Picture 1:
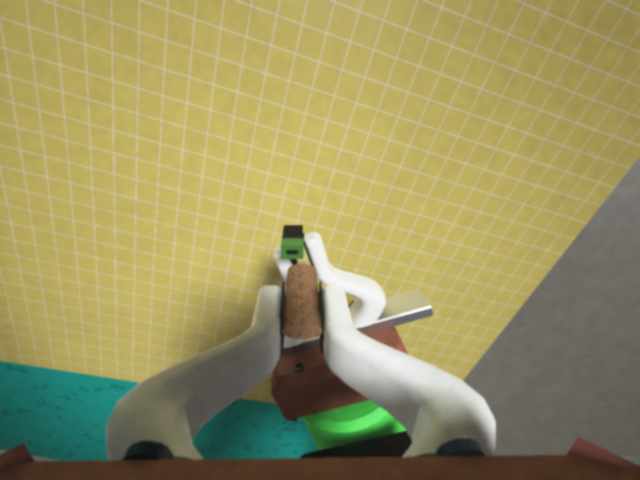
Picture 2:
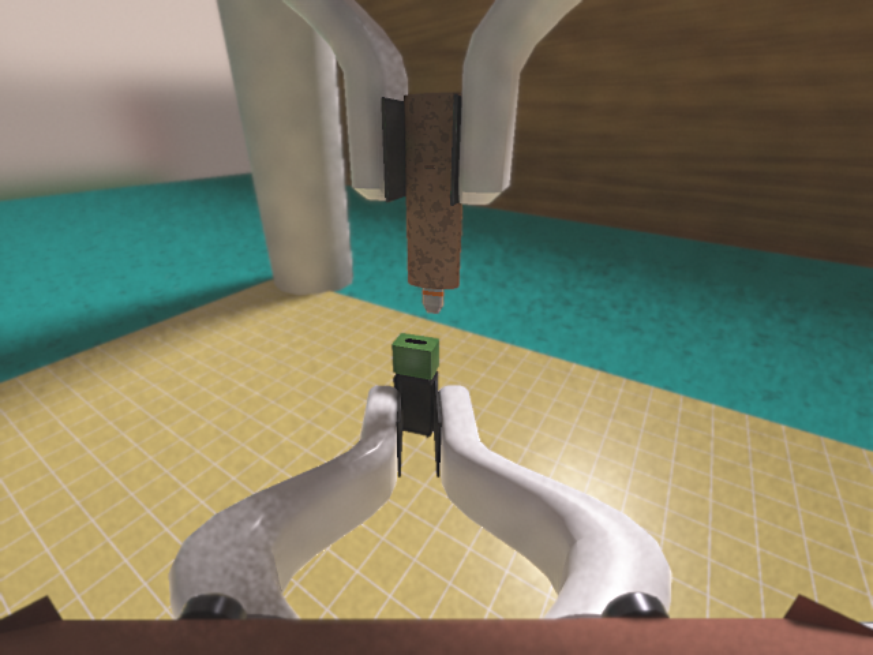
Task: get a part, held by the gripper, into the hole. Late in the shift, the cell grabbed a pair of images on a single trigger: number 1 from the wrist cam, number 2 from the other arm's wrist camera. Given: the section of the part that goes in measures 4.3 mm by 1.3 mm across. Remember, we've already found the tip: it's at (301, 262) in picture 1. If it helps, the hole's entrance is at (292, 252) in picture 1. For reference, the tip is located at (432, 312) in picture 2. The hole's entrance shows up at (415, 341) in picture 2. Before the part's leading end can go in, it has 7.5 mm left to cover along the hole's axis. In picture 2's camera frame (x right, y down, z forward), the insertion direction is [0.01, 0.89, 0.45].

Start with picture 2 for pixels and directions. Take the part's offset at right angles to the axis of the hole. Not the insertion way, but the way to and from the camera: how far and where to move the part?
1.7 mm farther from the camera

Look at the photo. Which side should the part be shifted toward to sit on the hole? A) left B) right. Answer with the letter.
A

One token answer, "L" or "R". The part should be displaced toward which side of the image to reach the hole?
L

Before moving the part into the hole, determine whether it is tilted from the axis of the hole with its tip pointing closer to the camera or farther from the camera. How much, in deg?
Closer, 1°

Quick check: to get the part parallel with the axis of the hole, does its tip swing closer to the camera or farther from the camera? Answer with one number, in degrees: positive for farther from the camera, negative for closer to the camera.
1
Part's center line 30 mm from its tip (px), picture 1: (302, 313)
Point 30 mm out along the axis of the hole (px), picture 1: (289, 296)
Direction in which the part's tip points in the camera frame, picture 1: [-0.01, -0.41, 0.91]
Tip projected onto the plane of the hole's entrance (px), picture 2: (432, 345)
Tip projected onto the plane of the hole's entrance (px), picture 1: (301, 253)
